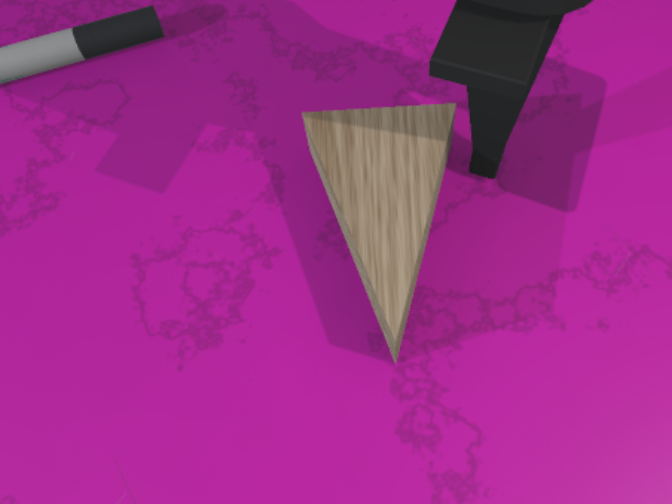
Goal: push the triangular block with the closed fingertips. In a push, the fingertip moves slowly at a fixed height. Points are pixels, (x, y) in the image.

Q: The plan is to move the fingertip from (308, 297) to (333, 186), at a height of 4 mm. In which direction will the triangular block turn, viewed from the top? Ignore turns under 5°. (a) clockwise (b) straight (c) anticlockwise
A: a
